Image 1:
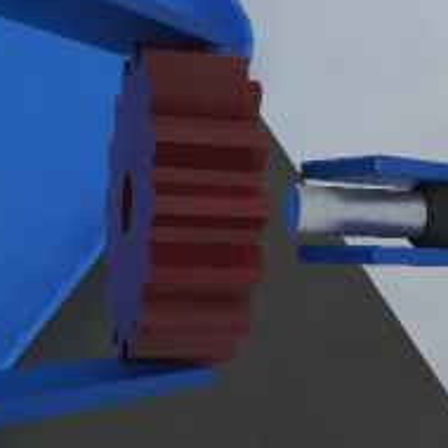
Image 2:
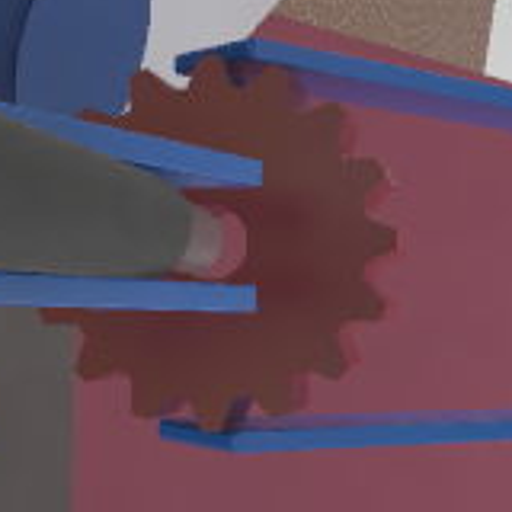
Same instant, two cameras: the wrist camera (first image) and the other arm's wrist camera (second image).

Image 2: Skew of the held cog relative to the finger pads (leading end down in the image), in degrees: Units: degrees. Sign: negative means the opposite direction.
0
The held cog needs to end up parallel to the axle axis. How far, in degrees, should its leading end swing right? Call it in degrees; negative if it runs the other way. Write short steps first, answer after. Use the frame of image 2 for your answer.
Leading end at (209, 242)
10 mm back along its center line: (226, 246)
If it were straight, that would be at (226, 246)
The difference has a component of 0.0 px right
At about 7.12 px/mm, that's 0.0 / 7.12 = 0.0 mm
Its rear end leans asin(0.0 / 10) = 0° that way
=> 0
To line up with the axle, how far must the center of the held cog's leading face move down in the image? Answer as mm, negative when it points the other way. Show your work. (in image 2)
Leading end at (209, 242), axle at (189, 238)
Gap along the axis ≈ 11.3 mm
Pushed straight on, it lands at (189, 237)
Its miss has a component of 1.4 px up in the image
Scale that way ≈ 8.15 px/mm
Offset = 1.4 / 8.15 = 0.2 mm
=> +0.2
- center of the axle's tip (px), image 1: (292, 209)
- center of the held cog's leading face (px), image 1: (225, 207)
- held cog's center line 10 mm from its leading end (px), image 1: (163, 204)
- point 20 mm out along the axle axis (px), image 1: (171, 203)
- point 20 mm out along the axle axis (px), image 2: (224, 246)
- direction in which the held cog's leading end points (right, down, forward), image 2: [-0.08, -0.03, -1.00]
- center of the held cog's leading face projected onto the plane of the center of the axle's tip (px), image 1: (292, 210)
